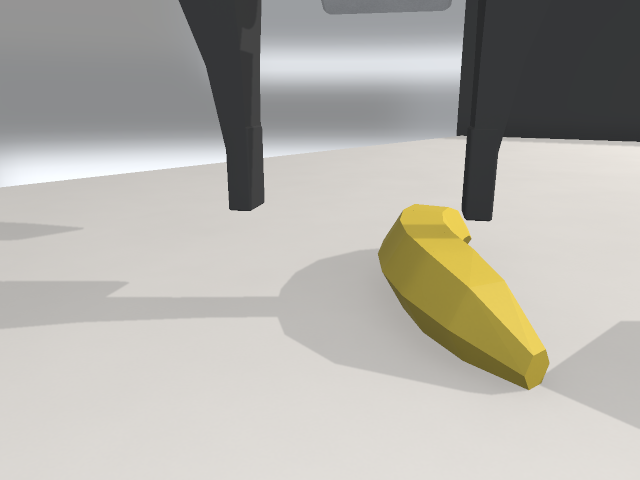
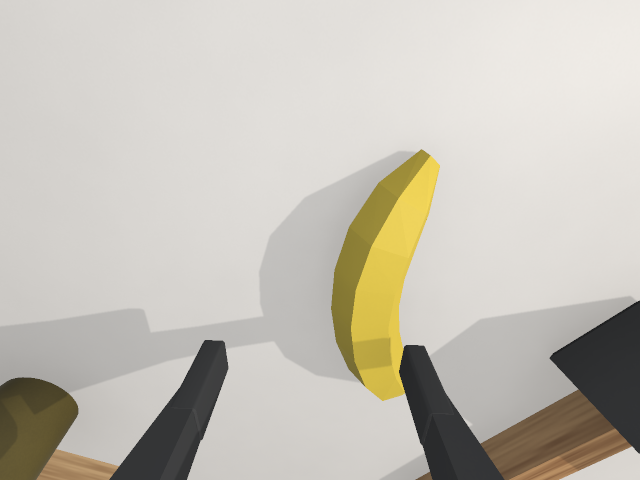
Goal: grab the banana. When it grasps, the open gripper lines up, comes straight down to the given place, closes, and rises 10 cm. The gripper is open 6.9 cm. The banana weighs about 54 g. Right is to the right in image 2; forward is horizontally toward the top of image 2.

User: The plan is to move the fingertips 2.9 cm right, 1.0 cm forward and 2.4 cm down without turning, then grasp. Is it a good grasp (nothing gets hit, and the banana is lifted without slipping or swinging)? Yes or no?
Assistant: Yes
